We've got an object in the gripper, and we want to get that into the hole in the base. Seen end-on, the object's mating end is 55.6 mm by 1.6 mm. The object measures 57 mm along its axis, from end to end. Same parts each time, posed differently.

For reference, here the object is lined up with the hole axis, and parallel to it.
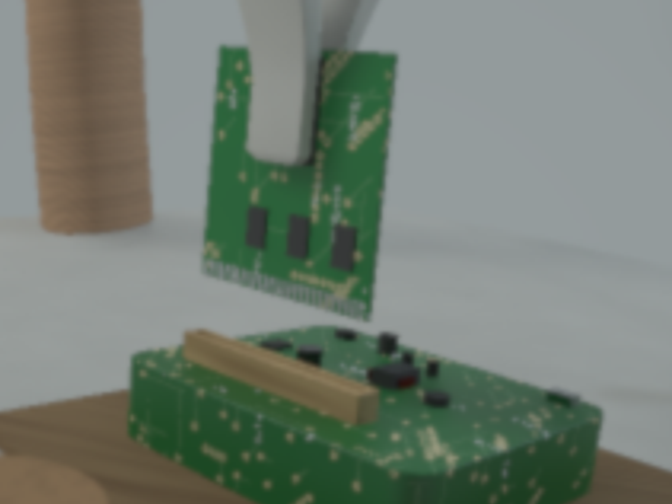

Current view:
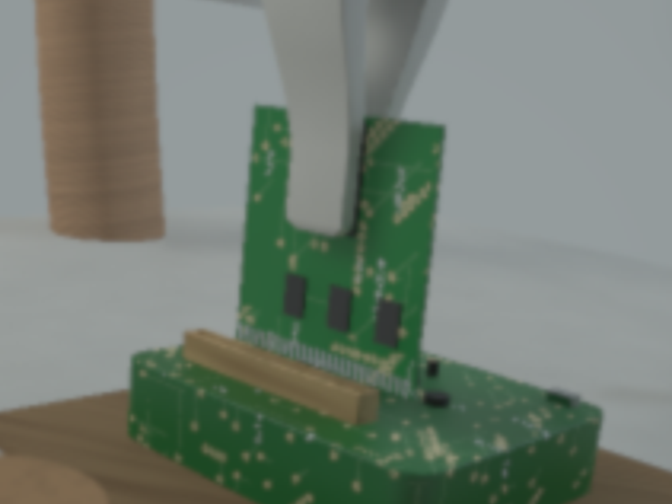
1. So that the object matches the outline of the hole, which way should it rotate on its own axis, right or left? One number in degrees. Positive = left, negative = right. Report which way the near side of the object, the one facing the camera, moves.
0.0
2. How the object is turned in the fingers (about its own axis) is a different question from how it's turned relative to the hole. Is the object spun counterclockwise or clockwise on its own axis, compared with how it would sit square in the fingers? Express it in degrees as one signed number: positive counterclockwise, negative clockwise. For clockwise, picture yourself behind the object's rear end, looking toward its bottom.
0.0
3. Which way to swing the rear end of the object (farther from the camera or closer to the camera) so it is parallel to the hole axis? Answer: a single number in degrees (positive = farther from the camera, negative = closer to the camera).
0.0
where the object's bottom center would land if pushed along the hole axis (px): [318, 372]
